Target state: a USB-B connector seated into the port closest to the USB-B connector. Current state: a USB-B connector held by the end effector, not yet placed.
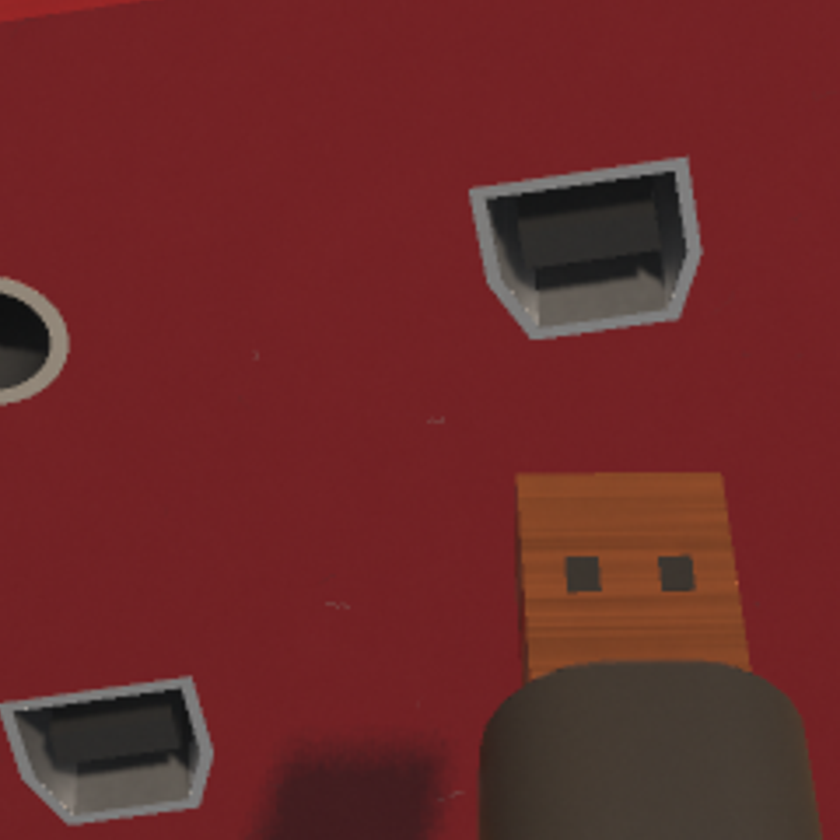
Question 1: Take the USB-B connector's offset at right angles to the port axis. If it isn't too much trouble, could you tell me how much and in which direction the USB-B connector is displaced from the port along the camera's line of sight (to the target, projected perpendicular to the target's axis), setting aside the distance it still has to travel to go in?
3.3 mm toward the camera
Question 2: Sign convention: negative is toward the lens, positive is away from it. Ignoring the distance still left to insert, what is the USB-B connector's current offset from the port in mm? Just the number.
-3.3
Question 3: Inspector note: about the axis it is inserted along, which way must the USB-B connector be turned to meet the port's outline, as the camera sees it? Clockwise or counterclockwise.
counterclockwise
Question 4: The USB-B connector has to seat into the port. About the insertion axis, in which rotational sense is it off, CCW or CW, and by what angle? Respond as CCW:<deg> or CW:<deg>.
CW:9.8
